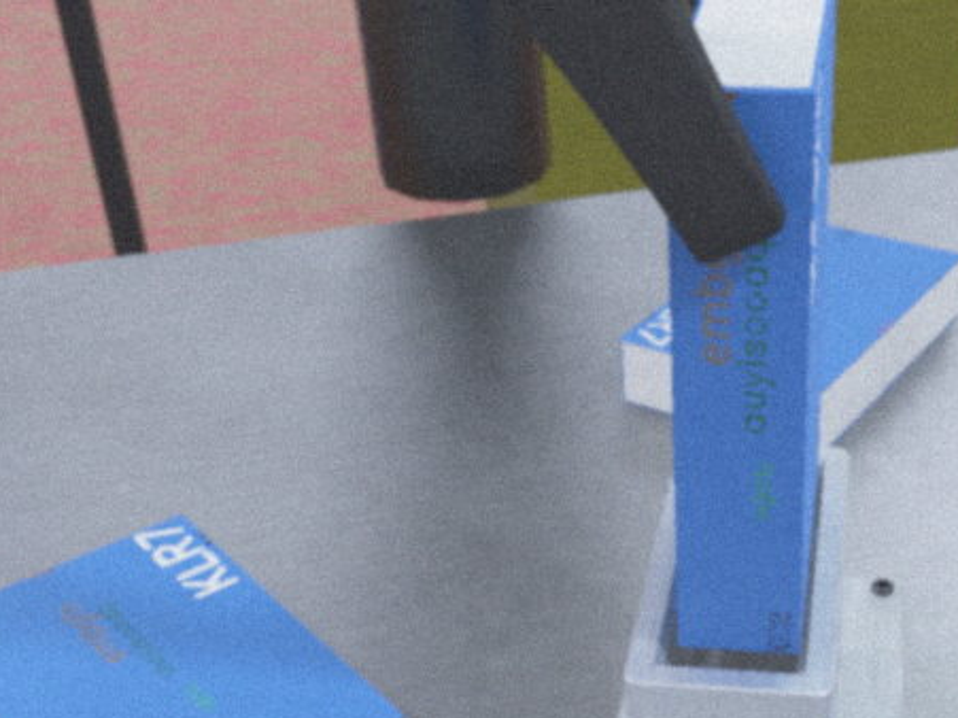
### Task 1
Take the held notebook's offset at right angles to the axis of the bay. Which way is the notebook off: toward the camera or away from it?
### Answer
Away from the camera, 2.0 mm.
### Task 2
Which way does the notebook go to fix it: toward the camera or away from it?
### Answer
Toward the camera, 2.0 mm.
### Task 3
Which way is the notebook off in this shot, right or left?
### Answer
It's off to the right.
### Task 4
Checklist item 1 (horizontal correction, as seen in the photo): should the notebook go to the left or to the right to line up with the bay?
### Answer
Left
